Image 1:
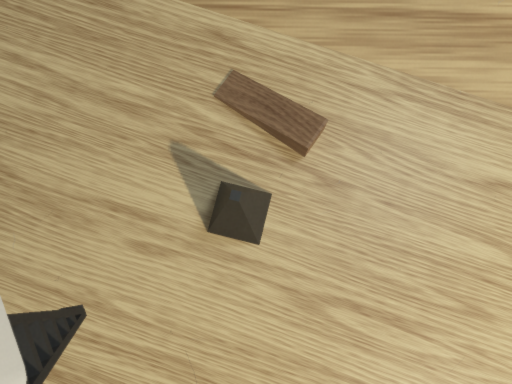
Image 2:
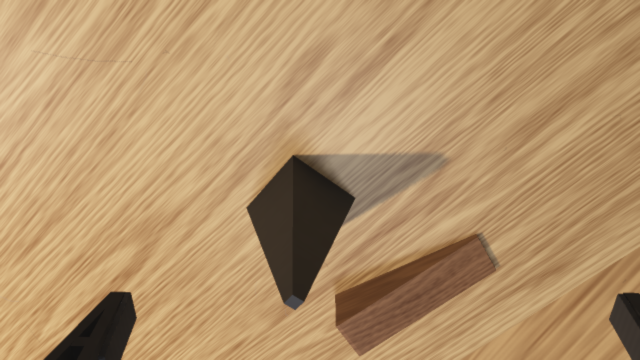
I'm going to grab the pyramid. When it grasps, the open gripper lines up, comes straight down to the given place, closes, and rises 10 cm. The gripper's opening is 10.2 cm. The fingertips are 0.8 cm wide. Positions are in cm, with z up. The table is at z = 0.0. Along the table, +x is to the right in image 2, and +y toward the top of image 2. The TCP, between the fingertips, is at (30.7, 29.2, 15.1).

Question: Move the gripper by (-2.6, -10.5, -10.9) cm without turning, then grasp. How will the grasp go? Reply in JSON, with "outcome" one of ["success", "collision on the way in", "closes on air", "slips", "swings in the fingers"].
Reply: {"outcome": "closes on air"}
